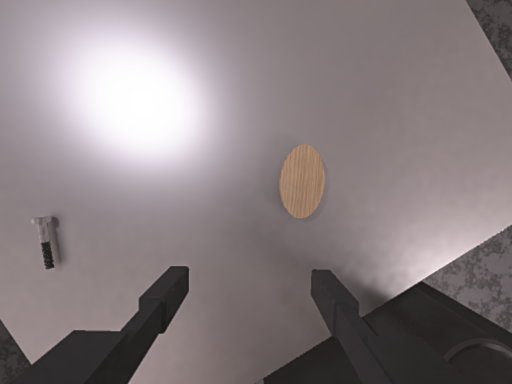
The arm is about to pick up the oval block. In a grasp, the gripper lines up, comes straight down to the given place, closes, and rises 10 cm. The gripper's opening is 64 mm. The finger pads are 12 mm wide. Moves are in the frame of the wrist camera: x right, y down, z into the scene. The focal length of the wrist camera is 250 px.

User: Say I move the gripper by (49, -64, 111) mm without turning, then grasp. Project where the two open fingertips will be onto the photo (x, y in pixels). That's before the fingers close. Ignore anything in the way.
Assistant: (270, 173) and (335, 175)

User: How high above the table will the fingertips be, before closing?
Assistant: 6 mm

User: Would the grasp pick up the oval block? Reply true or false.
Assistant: true

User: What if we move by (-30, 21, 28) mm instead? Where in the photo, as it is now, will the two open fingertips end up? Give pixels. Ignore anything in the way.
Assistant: (153, 297) and (253, 299)

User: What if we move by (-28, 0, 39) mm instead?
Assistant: (163, 259) and (257, 261)

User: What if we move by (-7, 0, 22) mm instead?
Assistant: (186, 267) and (291, 269)

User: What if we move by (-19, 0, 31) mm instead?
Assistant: (173, 262) and (271, 265)
